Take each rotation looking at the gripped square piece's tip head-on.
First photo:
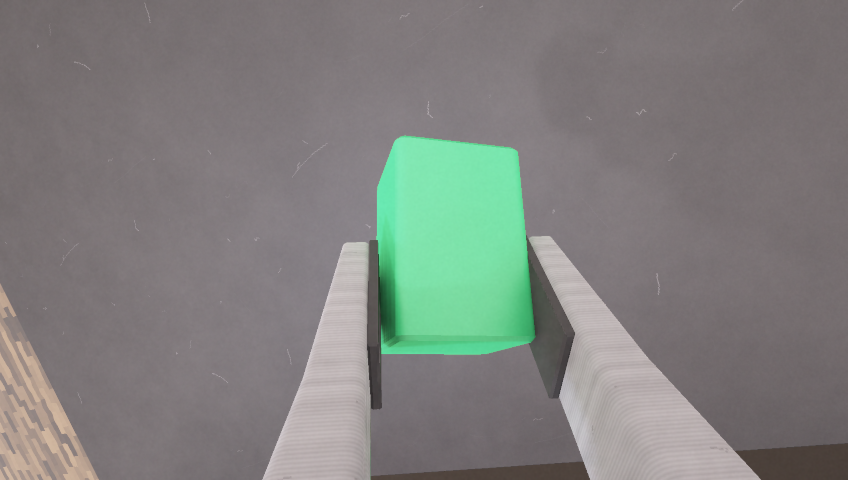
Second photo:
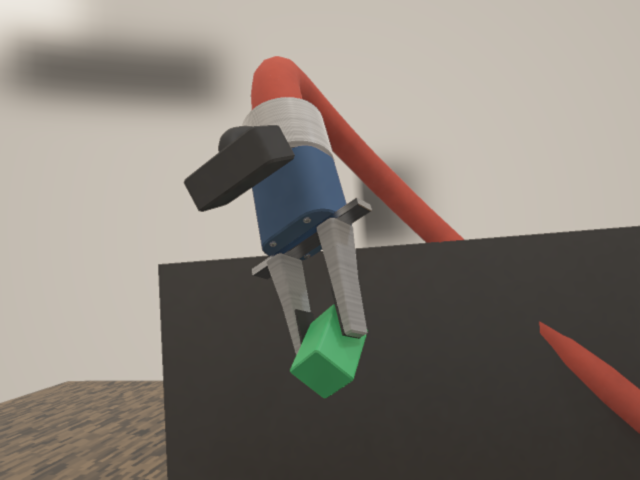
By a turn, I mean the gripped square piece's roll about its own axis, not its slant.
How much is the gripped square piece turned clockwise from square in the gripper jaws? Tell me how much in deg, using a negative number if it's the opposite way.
-10

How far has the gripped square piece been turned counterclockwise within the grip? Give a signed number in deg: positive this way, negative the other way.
10
